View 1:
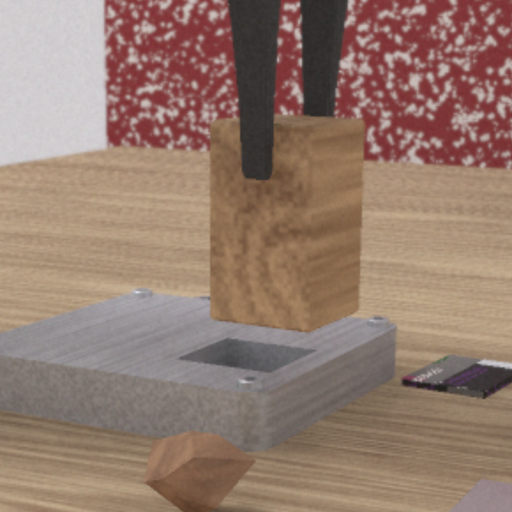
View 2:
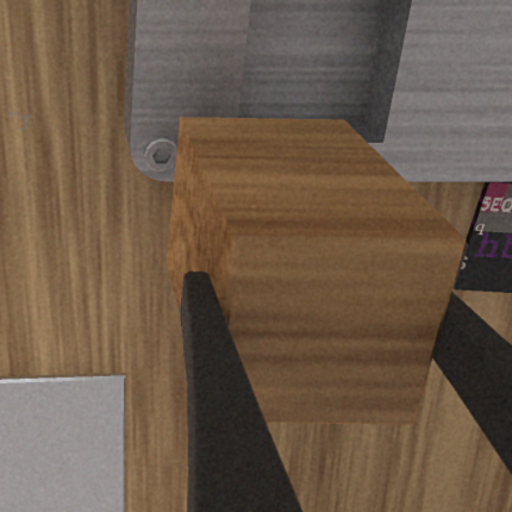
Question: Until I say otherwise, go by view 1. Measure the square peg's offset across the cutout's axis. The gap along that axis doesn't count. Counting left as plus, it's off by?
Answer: -9.0 mm

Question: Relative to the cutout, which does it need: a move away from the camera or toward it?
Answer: away

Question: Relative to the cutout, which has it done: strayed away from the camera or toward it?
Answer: toward

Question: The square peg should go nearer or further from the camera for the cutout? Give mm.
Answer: Further, 19.2 mm.
